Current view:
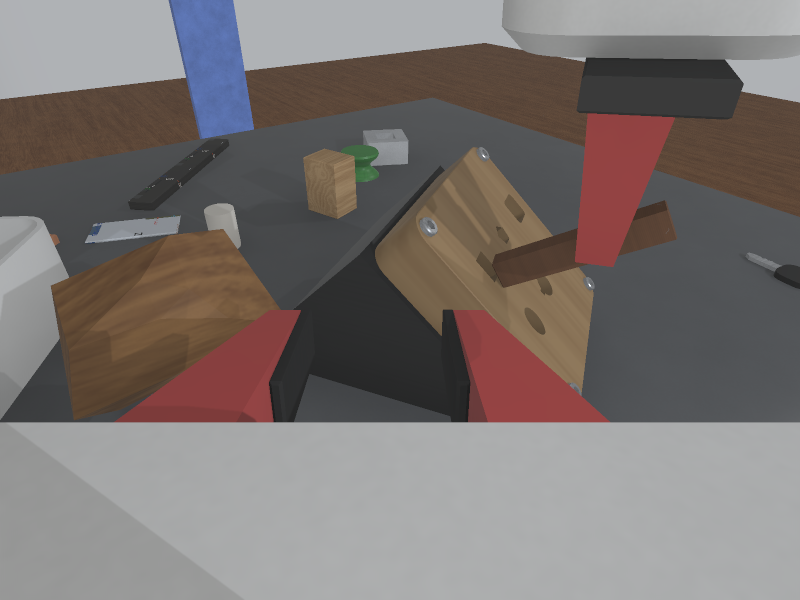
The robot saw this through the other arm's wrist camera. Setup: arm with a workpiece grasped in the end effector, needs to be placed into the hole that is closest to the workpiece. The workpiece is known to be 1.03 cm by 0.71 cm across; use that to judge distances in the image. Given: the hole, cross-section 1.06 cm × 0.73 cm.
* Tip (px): (498, 271)
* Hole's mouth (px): (487, 266)
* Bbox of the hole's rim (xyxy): [475, 250, 499, 282]
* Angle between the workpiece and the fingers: 62.3°
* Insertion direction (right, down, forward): [-0.65, 0.44, 0.62]
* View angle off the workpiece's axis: 71.0°
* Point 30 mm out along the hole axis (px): (559, 221)
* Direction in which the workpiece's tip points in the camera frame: [-0.82, 0.25, 0.51]
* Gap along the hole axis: 1.6 mm
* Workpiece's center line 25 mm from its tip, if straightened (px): (557, 235)
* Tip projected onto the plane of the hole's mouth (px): (495, 273)
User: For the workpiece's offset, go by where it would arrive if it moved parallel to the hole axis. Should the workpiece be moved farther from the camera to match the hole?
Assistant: No
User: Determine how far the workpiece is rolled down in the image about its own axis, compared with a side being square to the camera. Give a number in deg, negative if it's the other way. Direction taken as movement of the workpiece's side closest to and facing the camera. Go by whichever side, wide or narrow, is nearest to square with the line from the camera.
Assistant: 27.2
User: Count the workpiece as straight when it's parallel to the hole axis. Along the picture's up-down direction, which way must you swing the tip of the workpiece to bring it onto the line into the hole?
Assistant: Downward
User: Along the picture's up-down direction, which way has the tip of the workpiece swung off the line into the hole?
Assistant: Upward
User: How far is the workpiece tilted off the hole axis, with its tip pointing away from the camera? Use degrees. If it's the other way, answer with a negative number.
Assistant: -7.4
